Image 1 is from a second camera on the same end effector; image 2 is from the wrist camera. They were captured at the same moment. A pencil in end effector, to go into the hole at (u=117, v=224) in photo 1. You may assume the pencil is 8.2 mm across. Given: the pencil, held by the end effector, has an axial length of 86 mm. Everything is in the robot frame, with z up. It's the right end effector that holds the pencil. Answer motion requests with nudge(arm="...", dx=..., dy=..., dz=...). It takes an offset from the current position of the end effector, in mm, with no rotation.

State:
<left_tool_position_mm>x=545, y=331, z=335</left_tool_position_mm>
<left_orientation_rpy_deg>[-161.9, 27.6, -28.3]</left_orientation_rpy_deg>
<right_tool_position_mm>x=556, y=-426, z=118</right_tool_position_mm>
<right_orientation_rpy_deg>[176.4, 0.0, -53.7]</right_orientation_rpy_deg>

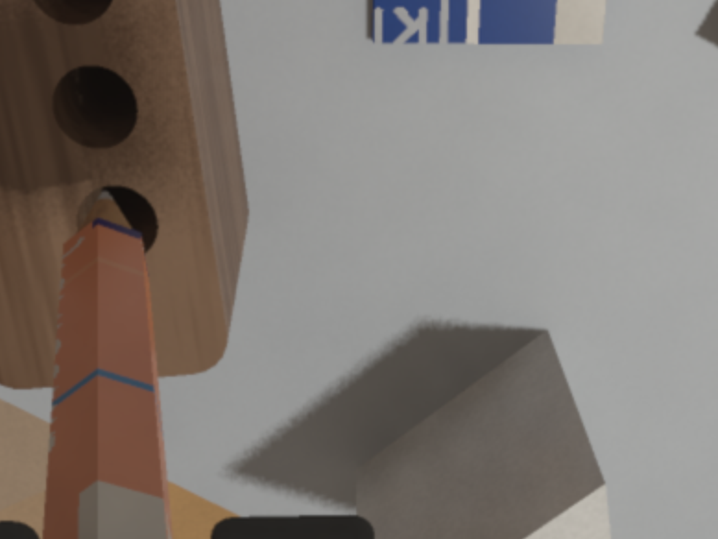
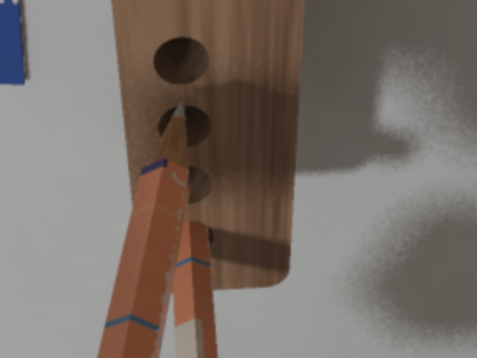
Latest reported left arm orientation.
[-161.9, 27.6, -28.3]
